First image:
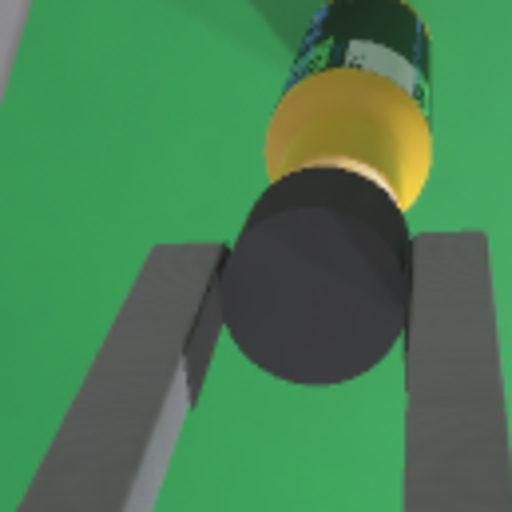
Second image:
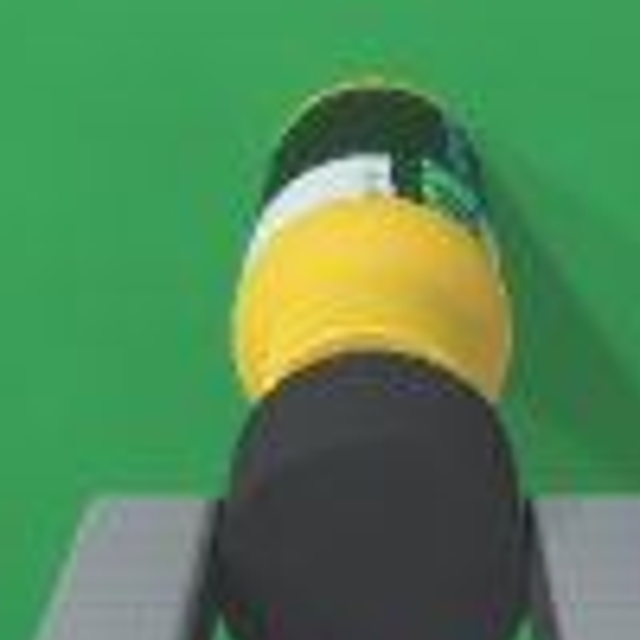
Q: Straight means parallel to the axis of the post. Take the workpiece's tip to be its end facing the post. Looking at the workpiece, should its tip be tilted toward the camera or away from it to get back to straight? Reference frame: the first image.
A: toward
